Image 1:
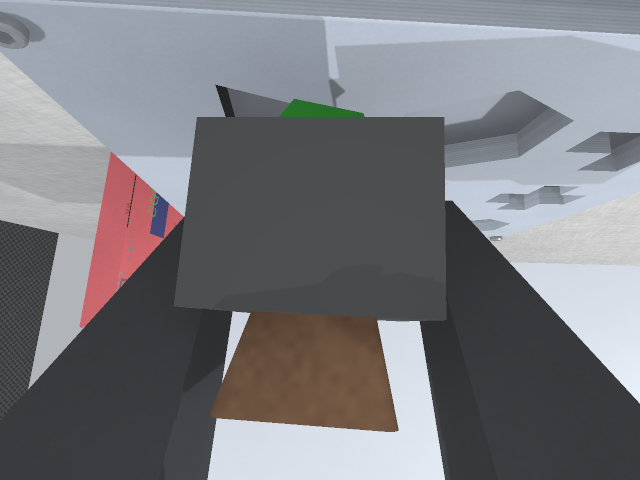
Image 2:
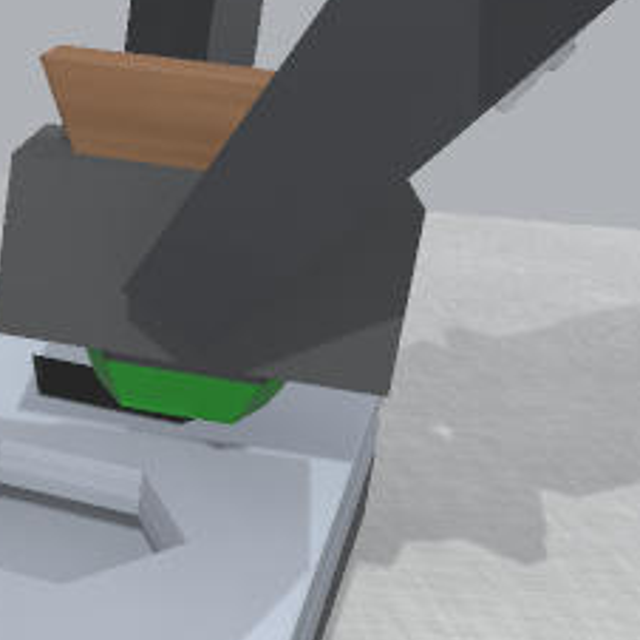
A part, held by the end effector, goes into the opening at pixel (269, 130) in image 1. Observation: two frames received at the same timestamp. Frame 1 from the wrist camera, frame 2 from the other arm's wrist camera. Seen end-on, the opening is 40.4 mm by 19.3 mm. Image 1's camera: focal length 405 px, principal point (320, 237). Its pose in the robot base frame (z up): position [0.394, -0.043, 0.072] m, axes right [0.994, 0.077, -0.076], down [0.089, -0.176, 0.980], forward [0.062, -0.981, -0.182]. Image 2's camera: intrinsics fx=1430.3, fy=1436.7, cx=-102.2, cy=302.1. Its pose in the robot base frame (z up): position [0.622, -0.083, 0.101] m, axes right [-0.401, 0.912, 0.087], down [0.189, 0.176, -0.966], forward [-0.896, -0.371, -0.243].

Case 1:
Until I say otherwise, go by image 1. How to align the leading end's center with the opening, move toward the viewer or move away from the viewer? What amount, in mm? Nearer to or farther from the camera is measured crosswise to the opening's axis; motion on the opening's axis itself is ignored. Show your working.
Image 1: leading end at (333, 132), opening at (269, 130)
Image 2: leading end at (178, 402), opening at (123, 391)
Let g be the gap along the axis, d the offset away from image 1's camera, and s the offset to the right in image 1
s ≈ 14.8 mm
In image 1 it looks -0.4 mm out along the axis: 0.91 g + 0.42 d - 0.03 s = -0.4
In image 2 it looks 8.9 mm across the axis (right is positive): -0.98 d - 0.21 s = 8.9
Solving: g = 5.7 mm, d = -12.3 mm
So: Away, 12.3 mm
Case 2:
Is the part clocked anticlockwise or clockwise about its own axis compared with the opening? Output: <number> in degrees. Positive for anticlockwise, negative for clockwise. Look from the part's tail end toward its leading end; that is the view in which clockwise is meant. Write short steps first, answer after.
Across its leading end, its midline runs from (304, 132) to (362, 133)
Matched to the opening, that would run from (303, 130) to (362, 135)
So it's rolled about 10° anticlockwise
So: 10
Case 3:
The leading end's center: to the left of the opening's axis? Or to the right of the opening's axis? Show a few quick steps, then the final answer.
Leading end at (333, 132), opening at (269, 130)
Gap along the axis ≈ 5.7 mm
Pushed straight in, it lands at (333, 108)
Its miss has a component of 63.4 px to the right
Scale that way ≈ 4.29 px/mm
Offset = 63.4 / 4.29 = 14.8 mm
So: Right
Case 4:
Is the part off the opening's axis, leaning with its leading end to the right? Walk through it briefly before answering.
Leading end at (333, 132)
50 mm back along its center line: (321, 373)
If it were straight, that would be at (333, 373)
The difference has a component of 12.7 px to the left
At about 5.14 px/mm, that's 12.7 / 5.14 = 2.5 mm
Its tail end leans asin(2.5 / 50) = 3° that way, so its leading end points to the right
So: Yes
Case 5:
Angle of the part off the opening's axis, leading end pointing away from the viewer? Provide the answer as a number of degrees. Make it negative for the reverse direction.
1
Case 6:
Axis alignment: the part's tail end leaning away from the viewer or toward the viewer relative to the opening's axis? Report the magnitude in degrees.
Toward, 1°
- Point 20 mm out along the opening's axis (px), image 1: (267, 209)
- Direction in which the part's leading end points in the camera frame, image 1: [0.05, -0.98, 0.20]
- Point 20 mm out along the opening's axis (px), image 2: (135, 281)
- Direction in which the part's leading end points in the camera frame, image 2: [-0.10, 0.96, 0.27]
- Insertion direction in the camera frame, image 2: [-0.06, 0.95, 0.31]
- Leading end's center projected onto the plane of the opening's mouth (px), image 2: (174, 435)
